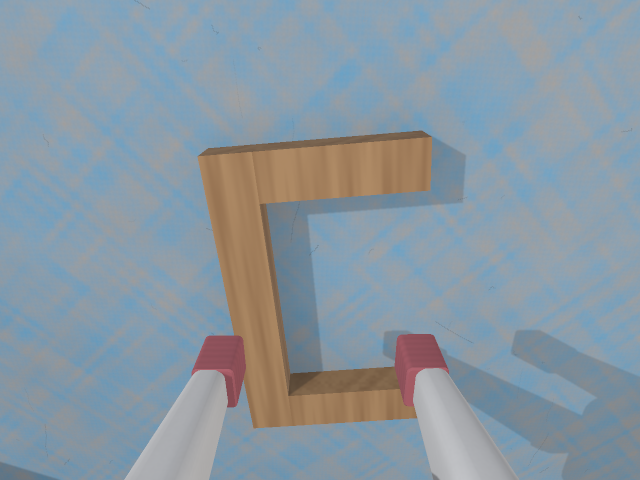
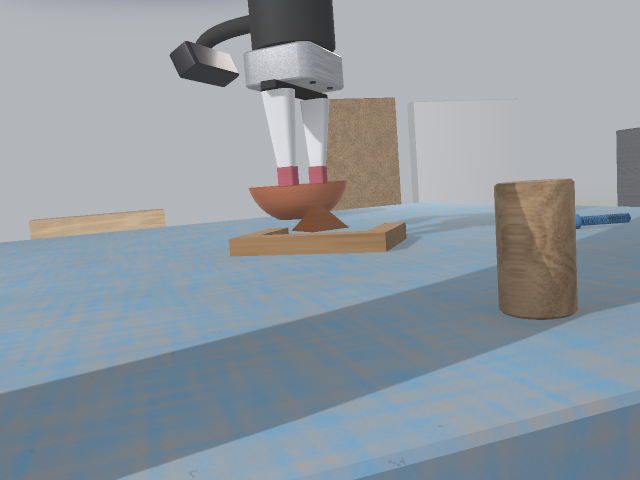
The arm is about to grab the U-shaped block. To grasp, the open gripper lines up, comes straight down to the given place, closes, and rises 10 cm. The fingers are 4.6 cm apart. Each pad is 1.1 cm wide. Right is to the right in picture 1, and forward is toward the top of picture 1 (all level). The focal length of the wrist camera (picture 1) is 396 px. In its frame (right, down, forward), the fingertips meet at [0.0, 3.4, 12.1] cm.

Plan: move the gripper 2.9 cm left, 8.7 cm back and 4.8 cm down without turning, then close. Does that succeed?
No

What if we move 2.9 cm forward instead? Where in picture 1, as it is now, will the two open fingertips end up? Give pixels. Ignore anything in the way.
[236, 269] and [403, 268]

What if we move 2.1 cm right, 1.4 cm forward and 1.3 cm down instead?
[313, 291] and [456, 290]

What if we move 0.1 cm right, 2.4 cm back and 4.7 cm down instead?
[269, 324] and [374, 323]

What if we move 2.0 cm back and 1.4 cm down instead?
[256, 371] and [383, 370]

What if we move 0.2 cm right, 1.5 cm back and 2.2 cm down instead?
[264, 346] and [388, 345]

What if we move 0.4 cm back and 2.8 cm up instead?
[226, 441] and [414, 439]

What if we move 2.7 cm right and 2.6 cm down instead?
[330, 305] and [455, 304]
